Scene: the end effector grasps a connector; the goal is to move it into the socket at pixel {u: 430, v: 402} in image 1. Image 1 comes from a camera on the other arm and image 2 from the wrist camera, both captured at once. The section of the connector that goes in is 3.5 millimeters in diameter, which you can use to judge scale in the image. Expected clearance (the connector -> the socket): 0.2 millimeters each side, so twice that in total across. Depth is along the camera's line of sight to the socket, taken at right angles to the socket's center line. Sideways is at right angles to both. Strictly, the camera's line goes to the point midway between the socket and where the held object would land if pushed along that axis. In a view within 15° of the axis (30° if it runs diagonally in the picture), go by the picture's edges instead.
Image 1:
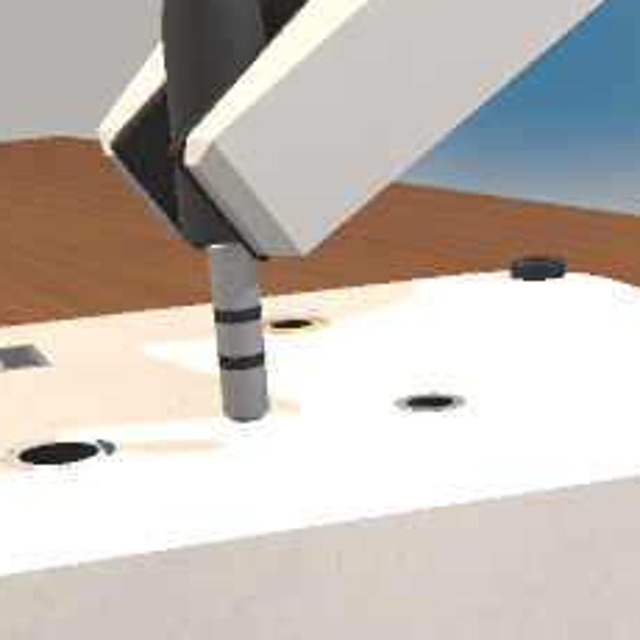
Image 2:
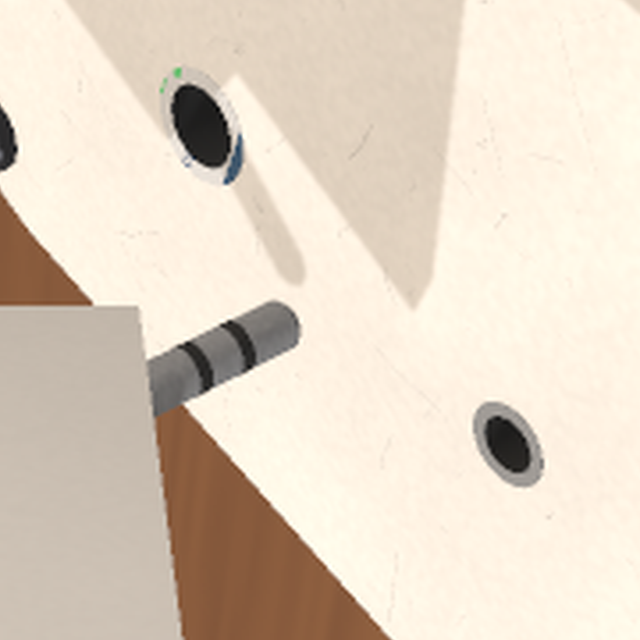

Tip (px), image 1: (247, 417)
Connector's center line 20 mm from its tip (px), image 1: (223, 152)
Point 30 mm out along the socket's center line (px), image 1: (416, 26)
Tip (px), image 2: (288, 321)
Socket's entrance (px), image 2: (507, 444)
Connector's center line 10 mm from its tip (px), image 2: (168, 380)
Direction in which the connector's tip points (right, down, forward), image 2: [0.81, -0.35, 0.46]
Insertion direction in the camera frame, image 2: [0.79, -0.36, 0.50]
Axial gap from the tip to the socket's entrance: 2.2 mm
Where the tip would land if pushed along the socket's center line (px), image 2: (312, 308)
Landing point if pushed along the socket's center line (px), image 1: (248, 445)
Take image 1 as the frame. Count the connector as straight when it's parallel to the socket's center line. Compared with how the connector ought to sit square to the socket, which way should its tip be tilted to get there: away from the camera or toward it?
Toward it
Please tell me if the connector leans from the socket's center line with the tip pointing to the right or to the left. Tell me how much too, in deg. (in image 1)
2° right
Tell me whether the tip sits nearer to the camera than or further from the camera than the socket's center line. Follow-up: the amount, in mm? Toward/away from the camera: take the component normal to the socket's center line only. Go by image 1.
10.3 mm nearer
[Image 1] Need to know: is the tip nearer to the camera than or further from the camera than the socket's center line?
Nearer
